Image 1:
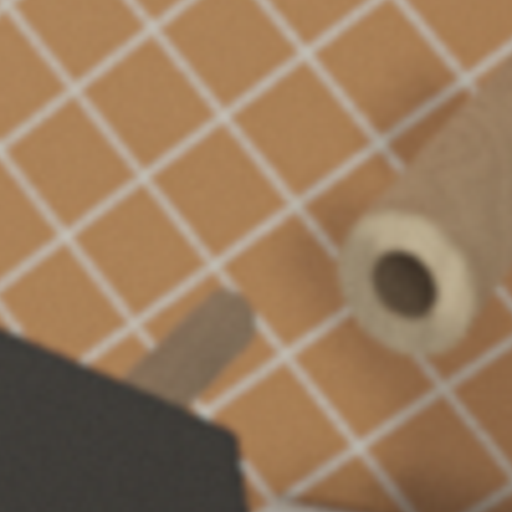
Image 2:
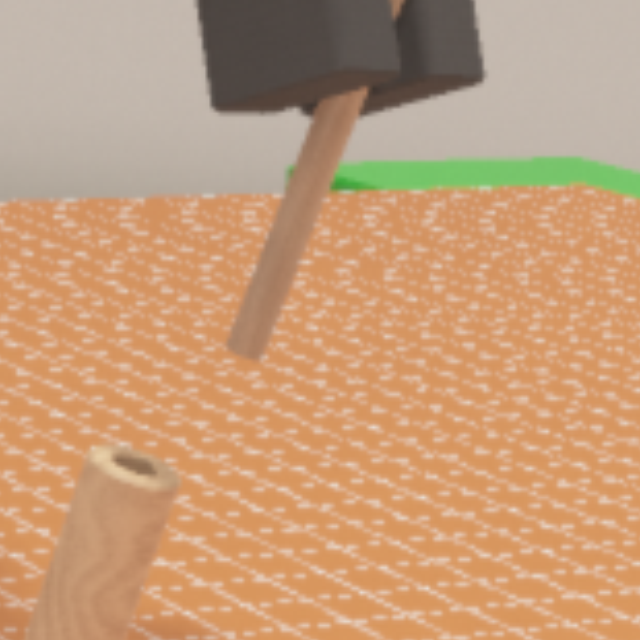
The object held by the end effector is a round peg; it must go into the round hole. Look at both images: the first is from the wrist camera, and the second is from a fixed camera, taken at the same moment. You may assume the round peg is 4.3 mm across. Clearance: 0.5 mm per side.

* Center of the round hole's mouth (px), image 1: (403, 284)
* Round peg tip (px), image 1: (229, 318)
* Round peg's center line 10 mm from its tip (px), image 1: (167, 380)
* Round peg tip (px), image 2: (244, 352)
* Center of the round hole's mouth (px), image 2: (135, 464)
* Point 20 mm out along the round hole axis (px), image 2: (192, 300)
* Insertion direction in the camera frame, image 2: [-0.27, 0.89, 0.36]
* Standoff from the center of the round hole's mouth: 17.3 mm
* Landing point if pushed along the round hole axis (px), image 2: (193, 494)
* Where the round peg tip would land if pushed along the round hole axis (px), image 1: (315, 229)
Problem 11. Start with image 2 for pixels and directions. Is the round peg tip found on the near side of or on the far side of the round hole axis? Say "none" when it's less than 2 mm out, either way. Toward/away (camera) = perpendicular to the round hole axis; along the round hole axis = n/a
Near side
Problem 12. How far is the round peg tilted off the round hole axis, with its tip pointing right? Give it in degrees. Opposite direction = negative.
-1
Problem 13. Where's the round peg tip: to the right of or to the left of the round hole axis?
Right
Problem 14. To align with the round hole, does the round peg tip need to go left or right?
Left
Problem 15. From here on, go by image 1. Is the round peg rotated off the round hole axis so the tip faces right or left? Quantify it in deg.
1 deg right
